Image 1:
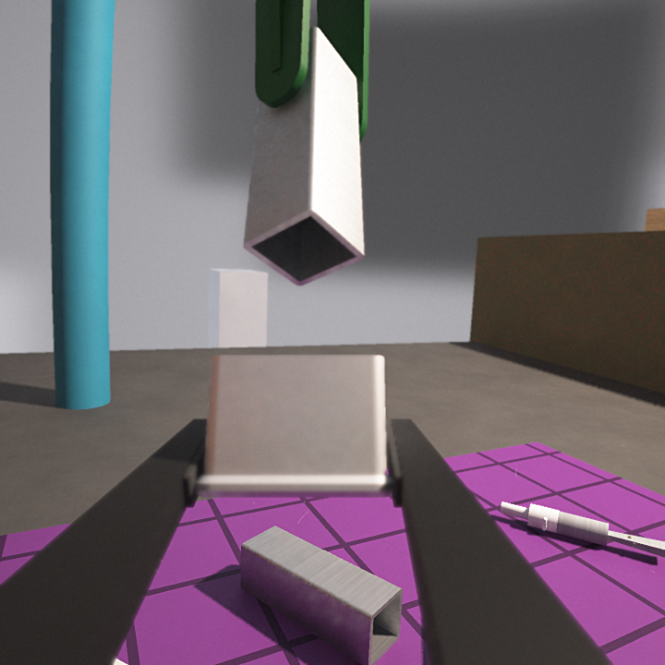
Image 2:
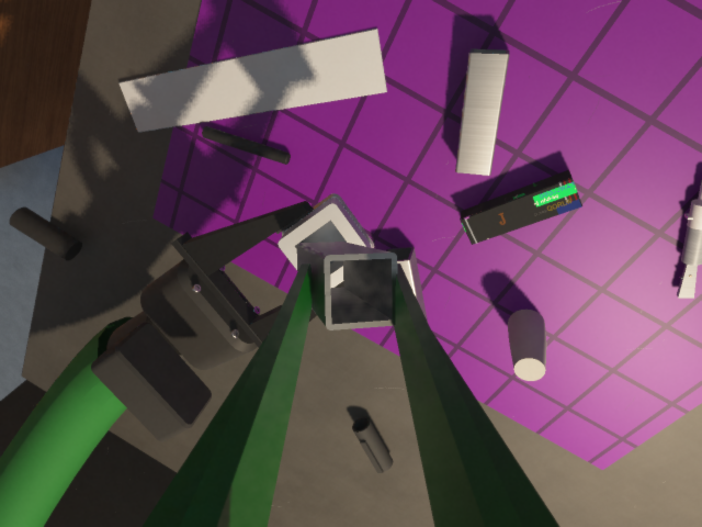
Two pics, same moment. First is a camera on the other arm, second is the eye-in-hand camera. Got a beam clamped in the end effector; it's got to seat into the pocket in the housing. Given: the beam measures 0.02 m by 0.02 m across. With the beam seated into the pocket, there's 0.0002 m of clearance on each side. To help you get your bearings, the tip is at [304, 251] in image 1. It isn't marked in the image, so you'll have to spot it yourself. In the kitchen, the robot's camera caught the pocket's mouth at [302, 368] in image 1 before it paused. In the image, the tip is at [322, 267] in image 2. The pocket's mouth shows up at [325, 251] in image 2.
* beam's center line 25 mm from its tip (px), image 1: [307, 171]
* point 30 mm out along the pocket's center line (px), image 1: [305, 236]
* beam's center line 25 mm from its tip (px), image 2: [334, 274]
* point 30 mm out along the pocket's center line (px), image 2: [322, 270]
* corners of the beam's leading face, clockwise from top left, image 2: [296, 243], [346, 241], [347, 290], [298, 293]
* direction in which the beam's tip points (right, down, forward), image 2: [-0.22, -0.09, 0.97]
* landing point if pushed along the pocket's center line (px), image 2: [325, 251]
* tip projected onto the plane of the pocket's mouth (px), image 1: [302, 368]

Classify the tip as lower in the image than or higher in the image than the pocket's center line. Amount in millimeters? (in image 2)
0.0 mm

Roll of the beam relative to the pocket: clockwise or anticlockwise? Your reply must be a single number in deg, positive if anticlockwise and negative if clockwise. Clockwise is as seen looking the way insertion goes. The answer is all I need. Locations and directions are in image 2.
-36

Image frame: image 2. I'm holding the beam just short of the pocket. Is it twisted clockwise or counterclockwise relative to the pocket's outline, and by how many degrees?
Clockwise, 36 degrees.

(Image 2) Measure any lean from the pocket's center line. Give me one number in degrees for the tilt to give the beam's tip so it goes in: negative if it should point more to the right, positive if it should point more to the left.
-13°

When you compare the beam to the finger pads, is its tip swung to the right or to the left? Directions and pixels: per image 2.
left

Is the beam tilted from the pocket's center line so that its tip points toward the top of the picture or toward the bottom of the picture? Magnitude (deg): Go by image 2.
down, 10°

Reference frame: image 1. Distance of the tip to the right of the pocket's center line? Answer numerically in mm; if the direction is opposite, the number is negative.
0.0

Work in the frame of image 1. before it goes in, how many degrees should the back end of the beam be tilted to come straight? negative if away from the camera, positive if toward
+16°
